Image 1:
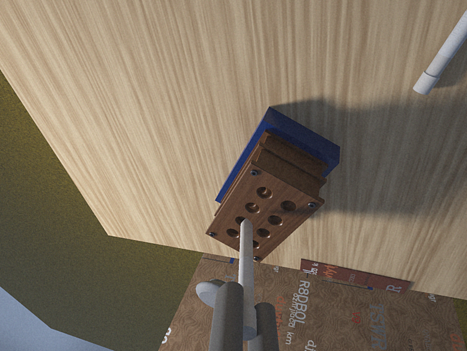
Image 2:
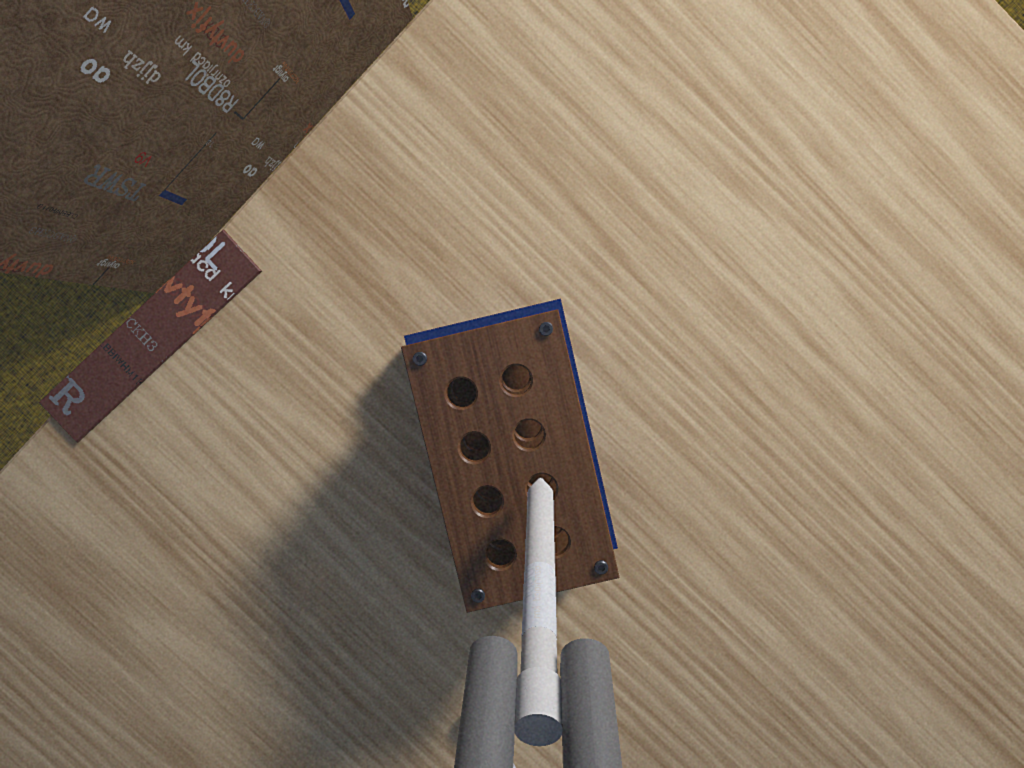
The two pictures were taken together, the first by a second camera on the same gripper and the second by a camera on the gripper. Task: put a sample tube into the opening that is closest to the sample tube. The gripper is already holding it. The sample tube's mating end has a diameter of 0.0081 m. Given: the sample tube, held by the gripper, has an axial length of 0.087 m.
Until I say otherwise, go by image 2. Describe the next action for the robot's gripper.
Swing the sample tube's tail end 2 degrees to the right and 21 degrees toward the top of the picture, pivoting on its tip. Move the sample tube 0.8 mm to the right and 4.6 mm toward the bottom of the picture. Then slide it straight in.
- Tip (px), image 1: x=246, y=219
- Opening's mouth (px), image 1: x=252, y=208
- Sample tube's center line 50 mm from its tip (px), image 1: x=246, y=270
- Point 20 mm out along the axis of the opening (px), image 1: x=244, y=229
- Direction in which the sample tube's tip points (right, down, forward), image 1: [0.05, -0.43, 0.90]
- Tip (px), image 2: x=540, y=480
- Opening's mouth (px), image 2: x=541, y=489
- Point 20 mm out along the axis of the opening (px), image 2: x=544, y=504
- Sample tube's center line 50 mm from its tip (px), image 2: x=539, y=592
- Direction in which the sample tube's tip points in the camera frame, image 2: [0.05, -0.43, 0.90]
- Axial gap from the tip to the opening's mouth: 8.0 mm
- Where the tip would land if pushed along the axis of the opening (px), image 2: x=539, y=475
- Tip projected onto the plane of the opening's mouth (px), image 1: x=249, y=211
